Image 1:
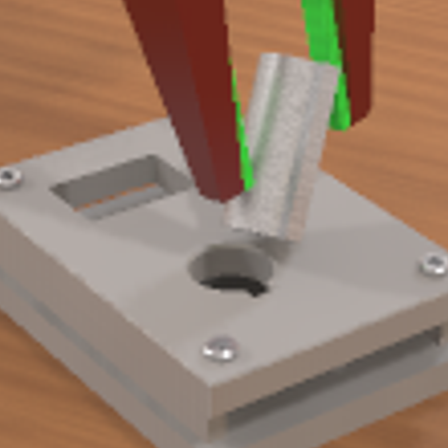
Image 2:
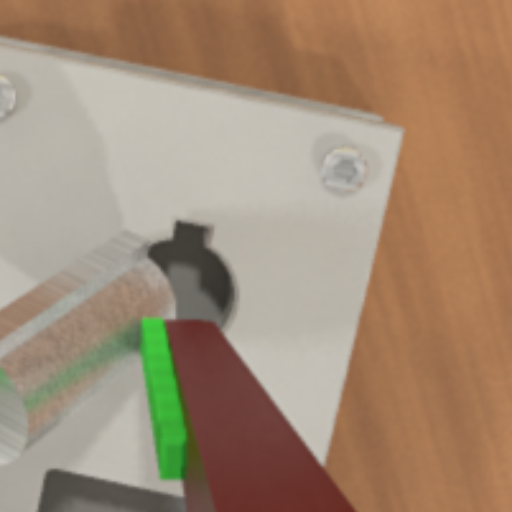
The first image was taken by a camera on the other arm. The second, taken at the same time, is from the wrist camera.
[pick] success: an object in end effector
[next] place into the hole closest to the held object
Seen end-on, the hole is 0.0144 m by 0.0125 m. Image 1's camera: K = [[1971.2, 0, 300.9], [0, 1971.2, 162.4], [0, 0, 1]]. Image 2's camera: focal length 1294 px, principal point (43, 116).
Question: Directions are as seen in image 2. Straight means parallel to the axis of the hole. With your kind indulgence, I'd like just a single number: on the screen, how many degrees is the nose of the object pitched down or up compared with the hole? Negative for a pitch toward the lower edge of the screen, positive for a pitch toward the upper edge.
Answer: +11.7°

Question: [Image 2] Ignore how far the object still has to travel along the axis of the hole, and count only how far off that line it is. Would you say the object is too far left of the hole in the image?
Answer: Yes

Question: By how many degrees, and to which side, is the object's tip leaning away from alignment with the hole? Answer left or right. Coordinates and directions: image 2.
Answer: 31.9 degrees, right

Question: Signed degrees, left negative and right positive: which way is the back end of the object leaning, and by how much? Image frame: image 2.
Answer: -31.9°

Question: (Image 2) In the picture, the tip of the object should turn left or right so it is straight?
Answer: left
